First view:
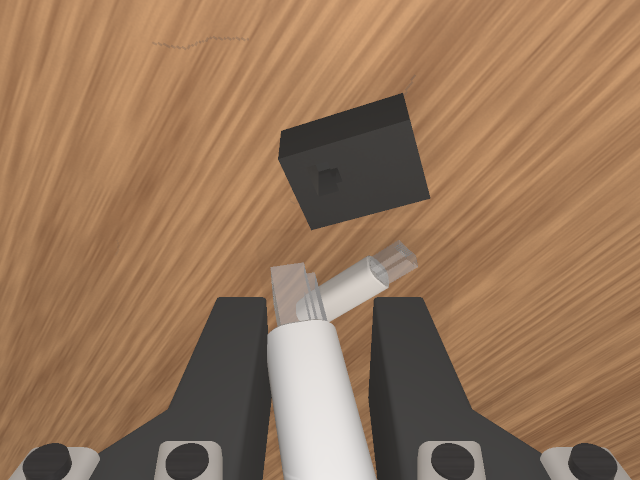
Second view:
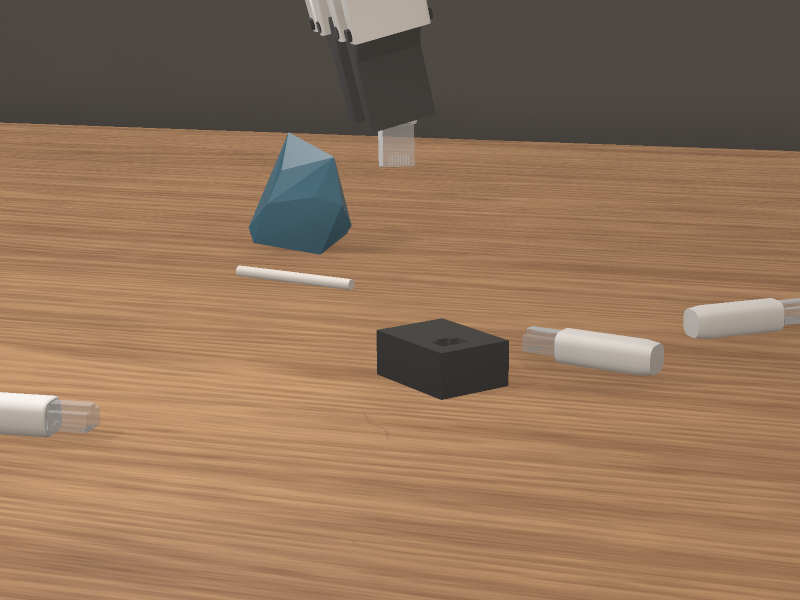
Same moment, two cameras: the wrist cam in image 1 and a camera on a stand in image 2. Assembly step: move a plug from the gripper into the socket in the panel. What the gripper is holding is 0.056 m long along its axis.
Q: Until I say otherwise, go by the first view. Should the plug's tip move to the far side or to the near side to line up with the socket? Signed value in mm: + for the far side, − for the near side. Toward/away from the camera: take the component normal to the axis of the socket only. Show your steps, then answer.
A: The first view: tip at (288, 283), socket at (322, 179)
The second view: tip at (396, 166), socket at (450, 342)
Let g be the gap along the axis, d the offset away from the first view's camera, and s the offset to the right in the first view
s ≈ -8.1 mm
In the first view it looks 21.0 mm out along the axis: 0.57 g + 0.82 d + 0.03 s = 21.0
In the second view it looks 63.0 mm out along the axis: 0.97 g + 0.07 d + 0.25 s = 63.0
Solving: g = 68.6 mm, d = -21.8 mm
So: +21.8
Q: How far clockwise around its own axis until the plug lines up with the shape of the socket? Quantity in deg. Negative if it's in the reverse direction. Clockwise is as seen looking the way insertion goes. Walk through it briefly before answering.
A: Across its tip, its midline runs from (266, 286) to (309, 280)
Matched to the socket, that would run from (268, 291) to (308, 276)
So it's rolled about 19° clockwise
So: -19
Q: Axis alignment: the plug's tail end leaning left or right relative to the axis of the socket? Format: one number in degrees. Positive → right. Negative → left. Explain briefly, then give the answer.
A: Tip at (288, 283)
30 mm back along its center line: (315, 418)
If it were straight, that would be at (279, 417)
The difference has a component of 36.1 px right
At about 6.16 px/mm, that's 36.1 / 6.16 = 5.9 mm
Its tail end leans asin(5.9 / 30) = 11° that way, so its tip points left
So: +11
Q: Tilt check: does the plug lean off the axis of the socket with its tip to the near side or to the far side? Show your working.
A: If it were straight, the plug would be seen about 46° from end-on
It's seen about 48° from end-on
Its tail end leans 48 - 46 = 2° to the far side, so its tip points to the near side
So: near side
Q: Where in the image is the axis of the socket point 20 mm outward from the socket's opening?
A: (323, 217)
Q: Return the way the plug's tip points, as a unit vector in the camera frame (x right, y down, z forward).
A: [-0.19, -0.67, 0.71]
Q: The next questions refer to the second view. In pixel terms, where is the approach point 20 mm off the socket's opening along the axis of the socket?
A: (450, 290)
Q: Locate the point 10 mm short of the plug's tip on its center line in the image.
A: (396, 138)
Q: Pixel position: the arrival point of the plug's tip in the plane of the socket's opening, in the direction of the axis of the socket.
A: (398, 351)
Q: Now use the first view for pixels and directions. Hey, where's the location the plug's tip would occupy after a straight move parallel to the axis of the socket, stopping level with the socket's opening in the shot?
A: (298, 118)
